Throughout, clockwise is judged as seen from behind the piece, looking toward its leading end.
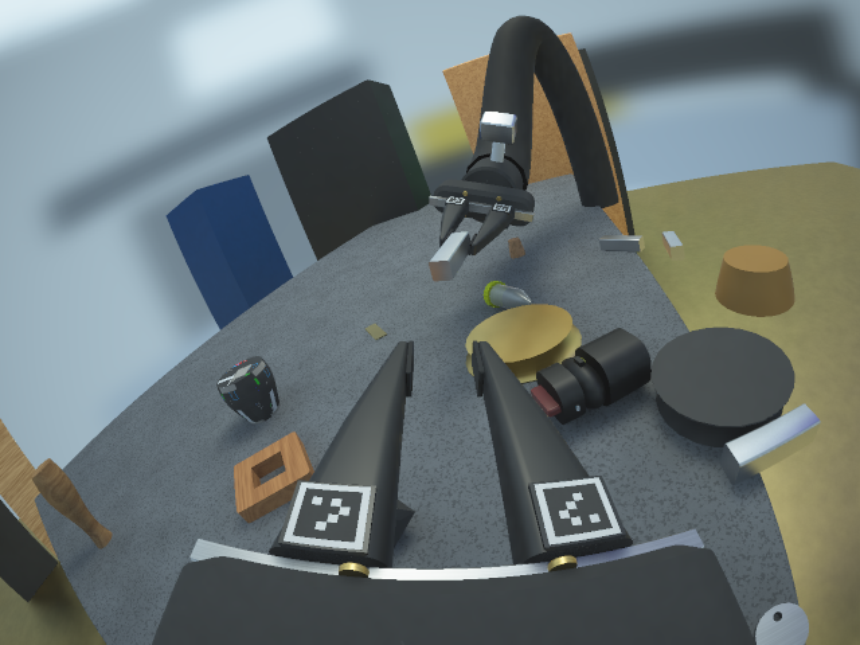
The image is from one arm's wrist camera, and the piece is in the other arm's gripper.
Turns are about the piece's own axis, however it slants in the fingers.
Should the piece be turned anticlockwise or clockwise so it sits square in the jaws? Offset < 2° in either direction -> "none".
anticlockwise
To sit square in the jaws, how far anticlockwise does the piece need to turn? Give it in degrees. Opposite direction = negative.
17
